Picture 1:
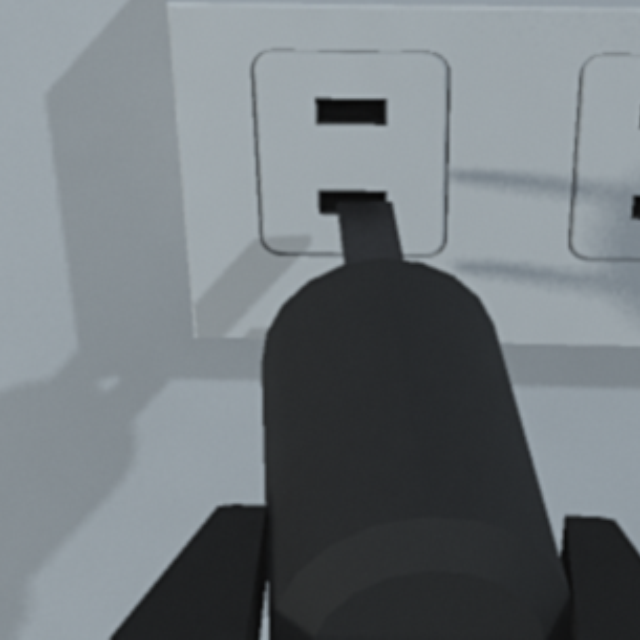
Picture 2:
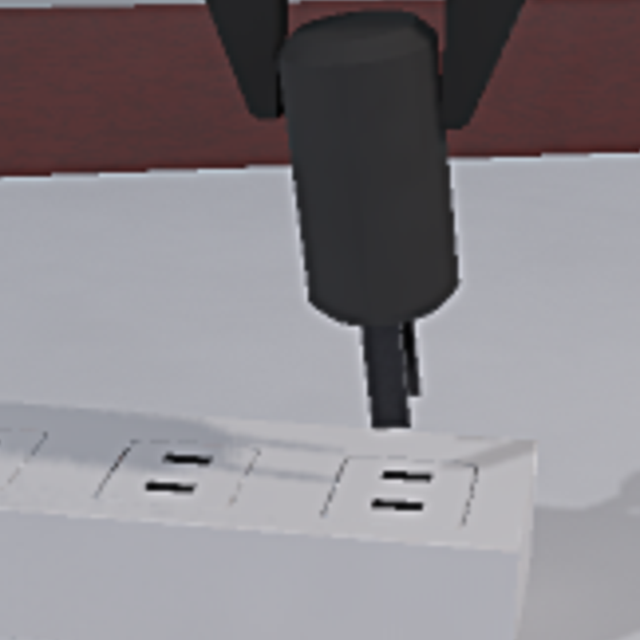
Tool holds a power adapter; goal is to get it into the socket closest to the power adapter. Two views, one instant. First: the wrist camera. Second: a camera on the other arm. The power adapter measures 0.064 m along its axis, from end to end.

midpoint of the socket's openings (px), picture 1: (351, 158)
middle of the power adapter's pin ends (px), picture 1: (364, 254)
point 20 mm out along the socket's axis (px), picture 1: (341, 252)
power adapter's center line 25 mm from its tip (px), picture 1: (383, 379)
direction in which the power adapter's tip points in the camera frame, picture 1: [-0.08, -0.44, 0.90]
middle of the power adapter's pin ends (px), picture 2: (397, 411)
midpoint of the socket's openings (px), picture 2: (402, 490)
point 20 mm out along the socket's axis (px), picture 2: (406, 376)
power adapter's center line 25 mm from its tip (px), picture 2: (381, 269)
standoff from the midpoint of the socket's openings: 12 mm
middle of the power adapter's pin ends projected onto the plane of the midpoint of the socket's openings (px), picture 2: (394, 475)
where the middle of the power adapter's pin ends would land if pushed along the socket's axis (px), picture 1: (368, 200)
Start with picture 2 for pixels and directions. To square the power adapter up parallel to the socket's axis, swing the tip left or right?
left
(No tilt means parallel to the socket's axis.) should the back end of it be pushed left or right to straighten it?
right
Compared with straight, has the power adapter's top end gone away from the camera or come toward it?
Toward
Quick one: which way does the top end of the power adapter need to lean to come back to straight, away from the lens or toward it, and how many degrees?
Away from the lens, 3.6°
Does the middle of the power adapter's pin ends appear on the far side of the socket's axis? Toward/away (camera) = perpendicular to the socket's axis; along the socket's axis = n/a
yes
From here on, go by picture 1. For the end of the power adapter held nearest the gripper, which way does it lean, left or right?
right
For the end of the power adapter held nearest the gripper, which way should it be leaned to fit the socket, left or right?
left
